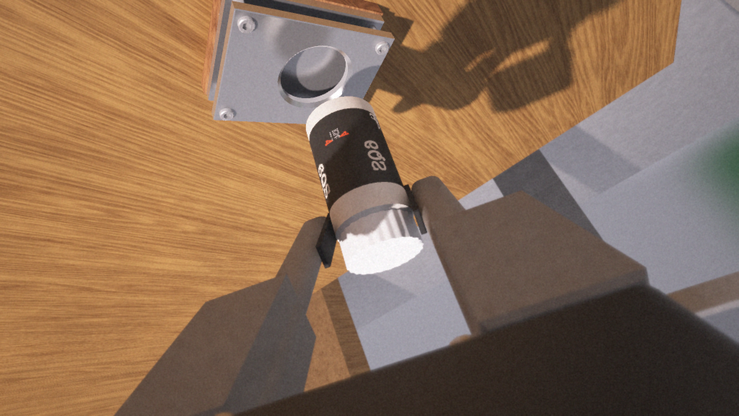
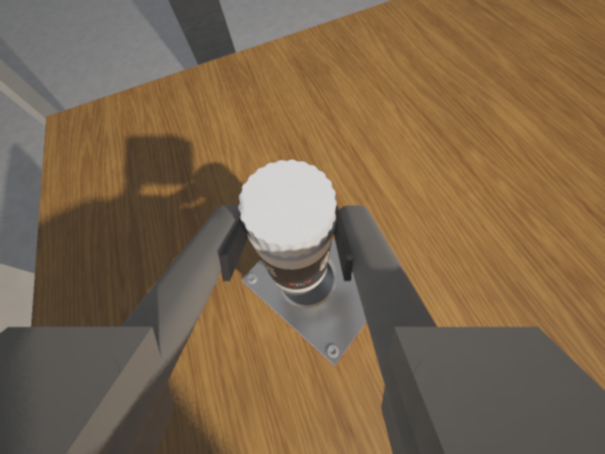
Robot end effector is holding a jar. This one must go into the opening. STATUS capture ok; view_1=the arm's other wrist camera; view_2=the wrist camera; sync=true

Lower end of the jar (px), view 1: [339, 119]
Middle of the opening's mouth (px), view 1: [316, 79]
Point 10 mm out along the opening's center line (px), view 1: [322, 92]
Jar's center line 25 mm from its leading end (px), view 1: [353, 160]
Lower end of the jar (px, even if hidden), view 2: [297, 262]
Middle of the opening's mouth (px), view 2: [306, 277]
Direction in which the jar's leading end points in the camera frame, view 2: [0.02, 0.42, 0.91]
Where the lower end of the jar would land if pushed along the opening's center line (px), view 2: [303, 277]
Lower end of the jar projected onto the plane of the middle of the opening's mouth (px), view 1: [320, 77]
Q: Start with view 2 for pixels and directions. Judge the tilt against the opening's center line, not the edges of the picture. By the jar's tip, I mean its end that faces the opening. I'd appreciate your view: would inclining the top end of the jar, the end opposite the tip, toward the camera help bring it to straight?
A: No
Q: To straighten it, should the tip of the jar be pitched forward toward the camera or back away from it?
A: The tip should be pitched forward toward the camera.
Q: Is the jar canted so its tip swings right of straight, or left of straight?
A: Left
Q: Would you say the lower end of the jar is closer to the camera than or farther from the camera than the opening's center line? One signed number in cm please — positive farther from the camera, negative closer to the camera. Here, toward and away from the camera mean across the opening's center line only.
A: 0.09
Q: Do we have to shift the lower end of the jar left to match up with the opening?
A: No
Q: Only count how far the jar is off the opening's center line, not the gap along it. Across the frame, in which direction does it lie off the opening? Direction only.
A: left
